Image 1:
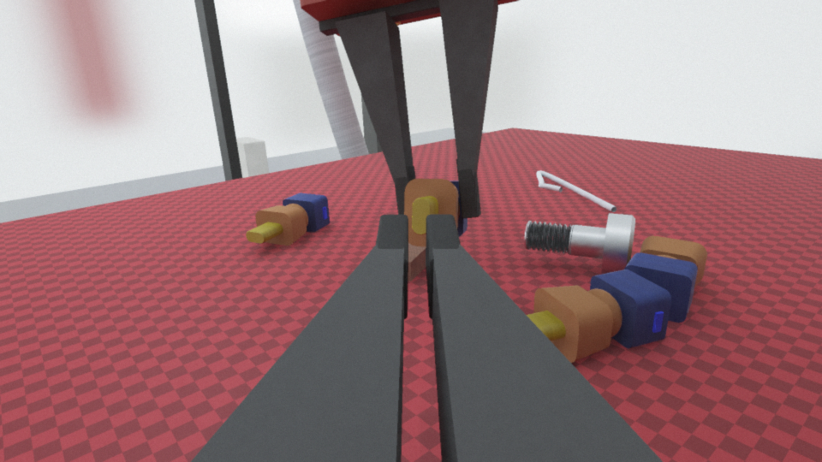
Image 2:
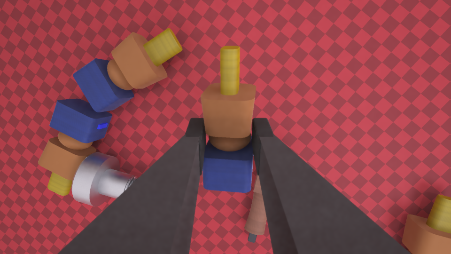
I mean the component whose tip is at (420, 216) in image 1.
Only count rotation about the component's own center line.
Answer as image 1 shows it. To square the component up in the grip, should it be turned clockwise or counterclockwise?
counterclockwise
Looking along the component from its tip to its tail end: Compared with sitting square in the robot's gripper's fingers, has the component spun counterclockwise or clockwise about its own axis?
clockwise
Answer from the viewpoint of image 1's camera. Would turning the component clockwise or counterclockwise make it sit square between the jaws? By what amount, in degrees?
8 degrees counterclockwise
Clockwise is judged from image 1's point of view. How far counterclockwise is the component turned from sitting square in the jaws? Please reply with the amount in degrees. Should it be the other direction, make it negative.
-8
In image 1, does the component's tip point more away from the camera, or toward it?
toward
